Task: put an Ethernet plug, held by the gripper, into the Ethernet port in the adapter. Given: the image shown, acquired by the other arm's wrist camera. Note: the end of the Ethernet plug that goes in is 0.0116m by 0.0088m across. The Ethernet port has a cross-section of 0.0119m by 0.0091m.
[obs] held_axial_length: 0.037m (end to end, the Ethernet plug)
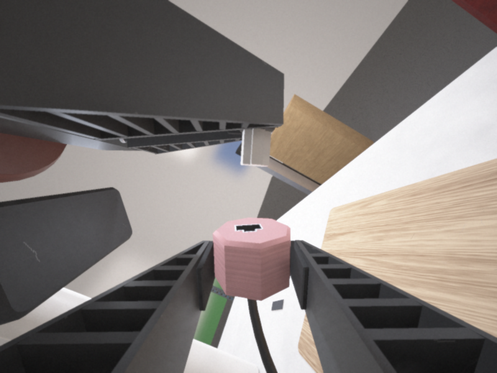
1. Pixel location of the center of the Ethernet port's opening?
(248, 227)
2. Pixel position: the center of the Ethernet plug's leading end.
(254, 165)
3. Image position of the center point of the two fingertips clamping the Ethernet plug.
(273, 110)
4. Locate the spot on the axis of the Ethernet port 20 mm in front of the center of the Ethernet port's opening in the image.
(247, 185)
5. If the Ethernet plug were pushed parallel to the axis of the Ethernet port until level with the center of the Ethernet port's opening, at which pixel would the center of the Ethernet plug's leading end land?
(255, 228)
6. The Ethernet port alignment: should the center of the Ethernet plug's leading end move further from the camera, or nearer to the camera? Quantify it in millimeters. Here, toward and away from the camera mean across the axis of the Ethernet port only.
further, 1.9 mm
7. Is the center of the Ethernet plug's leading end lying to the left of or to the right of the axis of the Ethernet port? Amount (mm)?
right, 3.3 mm
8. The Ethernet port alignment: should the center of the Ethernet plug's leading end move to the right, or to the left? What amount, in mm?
left, 3.3 mm
